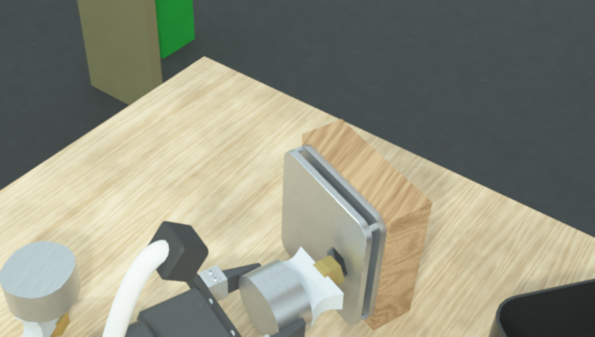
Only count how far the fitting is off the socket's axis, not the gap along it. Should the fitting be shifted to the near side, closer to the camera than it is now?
No
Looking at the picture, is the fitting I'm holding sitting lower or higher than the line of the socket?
lower
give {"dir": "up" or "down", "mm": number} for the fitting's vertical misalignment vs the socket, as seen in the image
{"dir": "down", "mm": 4.2}
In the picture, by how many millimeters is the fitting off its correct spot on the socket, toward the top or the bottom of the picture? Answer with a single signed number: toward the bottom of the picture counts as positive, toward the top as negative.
+4.2 mm
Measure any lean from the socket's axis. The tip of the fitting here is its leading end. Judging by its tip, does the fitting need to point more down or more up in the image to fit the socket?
down
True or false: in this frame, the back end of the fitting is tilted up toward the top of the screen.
False
